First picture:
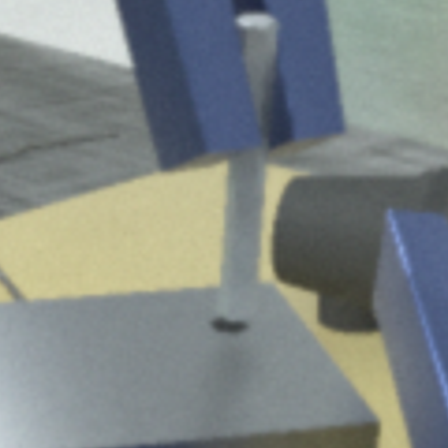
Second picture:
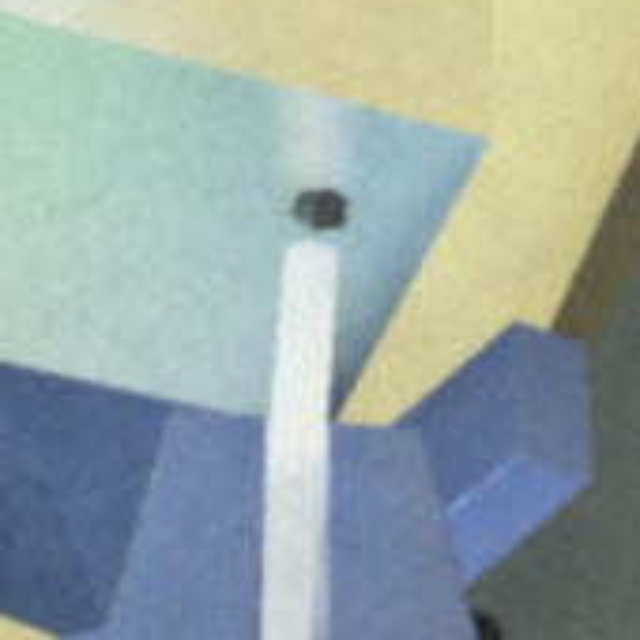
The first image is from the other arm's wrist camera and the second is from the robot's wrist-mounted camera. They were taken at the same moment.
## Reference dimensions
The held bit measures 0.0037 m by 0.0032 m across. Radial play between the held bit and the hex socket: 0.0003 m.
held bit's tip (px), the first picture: [237, 314]
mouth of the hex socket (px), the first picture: [230, 324]
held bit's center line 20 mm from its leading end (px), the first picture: [250, 123]
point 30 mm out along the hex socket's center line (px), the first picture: [244, 30]
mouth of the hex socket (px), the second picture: [322, 209]
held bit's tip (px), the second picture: [311, 256]
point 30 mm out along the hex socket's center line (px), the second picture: [300, 615]
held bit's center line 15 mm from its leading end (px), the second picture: [295, 457]
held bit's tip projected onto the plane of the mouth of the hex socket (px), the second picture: [312, 230]
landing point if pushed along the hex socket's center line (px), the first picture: [236, 333]

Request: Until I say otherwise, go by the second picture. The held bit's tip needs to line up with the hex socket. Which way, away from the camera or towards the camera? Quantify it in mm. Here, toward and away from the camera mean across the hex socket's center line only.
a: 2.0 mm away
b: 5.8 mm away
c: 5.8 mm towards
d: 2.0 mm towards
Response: d

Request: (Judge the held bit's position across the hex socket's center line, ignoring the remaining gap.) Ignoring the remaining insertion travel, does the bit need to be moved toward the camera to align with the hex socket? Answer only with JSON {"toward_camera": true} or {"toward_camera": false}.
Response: {"toward_camera": true}

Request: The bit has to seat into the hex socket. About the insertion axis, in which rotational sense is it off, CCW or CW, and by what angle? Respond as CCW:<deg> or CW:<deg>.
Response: CCW:13

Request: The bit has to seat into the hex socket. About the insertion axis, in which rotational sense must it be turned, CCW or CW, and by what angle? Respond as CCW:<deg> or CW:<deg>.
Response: CW:13

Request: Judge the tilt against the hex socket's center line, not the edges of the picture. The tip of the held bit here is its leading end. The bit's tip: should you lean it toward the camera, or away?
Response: away

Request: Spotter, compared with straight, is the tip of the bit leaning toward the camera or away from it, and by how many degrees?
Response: Toward the camera, 3°

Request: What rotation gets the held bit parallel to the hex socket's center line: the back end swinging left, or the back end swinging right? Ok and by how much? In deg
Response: 1 degree right

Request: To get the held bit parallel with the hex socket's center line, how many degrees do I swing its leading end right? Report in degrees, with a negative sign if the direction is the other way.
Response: -1
